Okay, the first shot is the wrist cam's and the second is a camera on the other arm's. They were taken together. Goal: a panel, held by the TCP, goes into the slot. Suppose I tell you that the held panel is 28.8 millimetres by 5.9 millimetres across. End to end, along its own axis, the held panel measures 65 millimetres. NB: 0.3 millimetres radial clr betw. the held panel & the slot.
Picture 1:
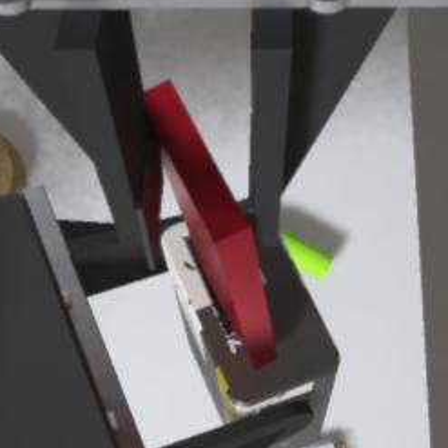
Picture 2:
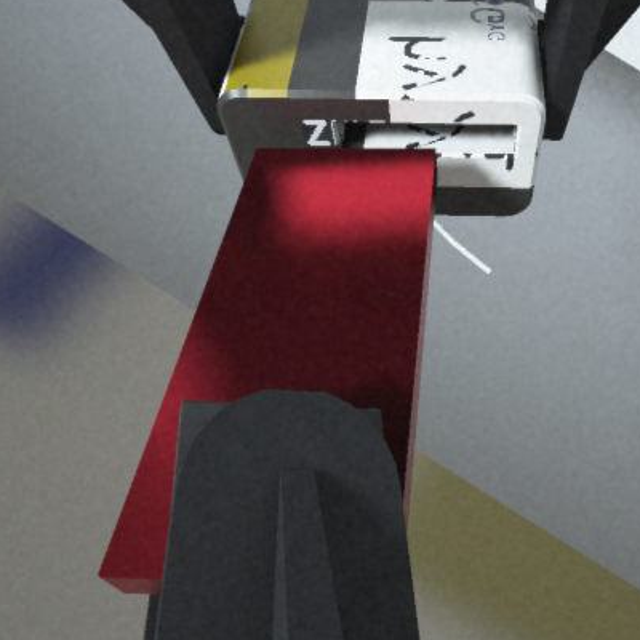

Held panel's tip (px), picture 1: [239, 313]
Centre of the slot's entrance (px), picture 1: [217, 279]
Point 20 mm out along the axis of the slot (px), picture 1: [211, 237]
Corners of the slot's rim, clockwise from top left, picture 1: [183, 235], [206, 226], [252, 324], [227, 334]
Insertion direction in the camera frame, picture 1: [0.03, 0.31, 0.95]
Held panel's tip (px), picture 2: [348, 161]
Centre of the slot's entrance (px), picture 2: [427, 140]
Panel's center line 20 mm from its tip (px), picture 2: [328, 252]
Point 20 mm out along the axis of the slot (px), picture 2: [422, 234]
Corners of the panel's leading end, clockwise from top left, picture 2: [256, 147], [435, 146], [437, 175], [266, 175]
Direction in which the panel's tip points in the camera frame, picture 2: [0.05, -0.77, 0.63]
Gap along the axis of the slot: 4.3 mm
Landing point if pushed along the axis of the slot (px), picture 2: [351, 143]
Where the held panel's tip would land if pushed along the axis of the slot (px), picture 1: [240, 320]
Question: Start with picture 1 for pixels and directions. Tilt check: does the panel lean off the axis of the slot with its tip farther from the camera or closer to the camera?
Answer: Farther
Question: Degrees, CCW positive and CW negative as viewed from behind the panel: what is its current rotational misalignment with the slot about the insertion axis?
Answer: 3°
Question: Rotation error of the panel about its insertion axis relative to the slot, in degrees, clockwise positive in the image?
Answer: -3
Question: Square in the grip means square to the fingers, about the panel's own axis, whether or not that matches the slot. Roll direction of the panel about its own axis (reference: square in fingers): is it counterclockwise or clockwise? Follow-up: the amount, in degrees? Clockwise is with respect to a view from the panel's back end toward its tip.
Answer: 27° counterclockwise
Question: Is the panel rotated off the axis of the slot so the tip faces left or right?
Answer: Right
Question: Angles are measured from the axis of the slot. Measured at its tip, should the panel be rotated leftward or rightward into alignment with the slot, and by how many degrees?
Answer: Leftward, 5°
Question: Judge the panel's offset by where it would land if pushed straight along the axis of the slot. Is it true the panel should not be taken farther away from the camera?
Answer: No
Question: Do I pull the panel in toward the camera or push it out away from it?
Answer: Push it out away from the camera, 11.9 mm.
